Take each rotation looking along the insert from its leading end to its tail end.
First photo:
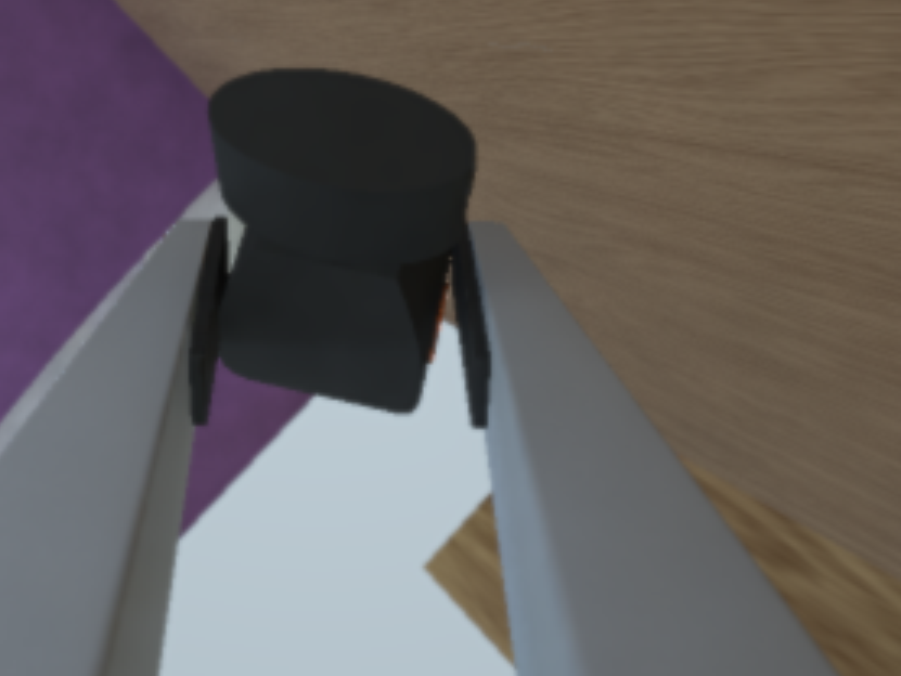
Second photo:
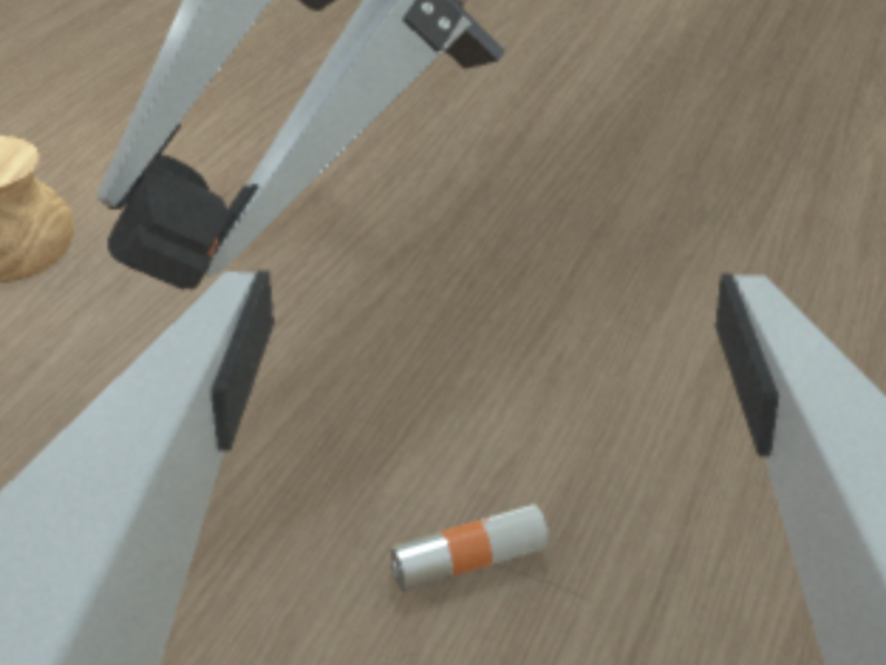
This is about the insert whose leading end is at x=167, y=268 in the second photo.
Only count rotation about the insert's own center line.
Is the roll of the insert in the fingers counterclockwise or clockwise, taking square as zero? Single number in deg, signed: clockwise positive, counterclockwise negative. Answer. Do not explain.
-13
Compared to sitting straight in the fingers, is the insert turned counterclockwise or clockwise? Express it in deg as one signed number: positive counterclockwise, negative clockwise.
+13
